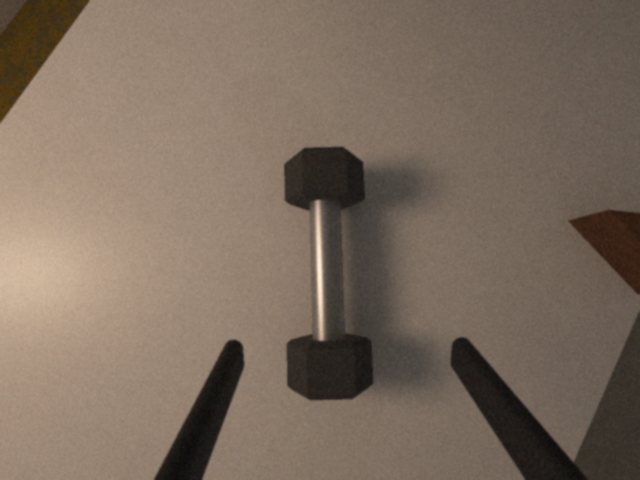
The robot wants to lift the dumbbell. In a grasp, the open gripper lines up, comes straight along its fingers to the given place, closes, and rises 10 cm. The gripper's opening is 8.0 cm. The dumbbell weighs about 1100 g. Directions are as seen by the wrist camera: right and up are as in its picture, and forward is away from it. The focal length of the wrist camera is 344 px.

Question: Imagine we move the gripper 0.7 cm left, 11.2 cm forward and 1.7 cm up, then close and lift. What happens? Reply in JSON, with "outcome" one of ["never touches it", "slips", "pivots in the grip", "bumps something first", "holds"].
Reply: {"outcome": "slips"}

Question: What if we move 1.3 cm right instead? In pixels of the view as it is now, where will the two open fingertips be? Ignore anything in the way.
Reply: [278, 354] and [483, 352]

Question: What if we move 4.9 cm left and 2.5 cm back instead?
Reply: [74, 380] and [326, 378]
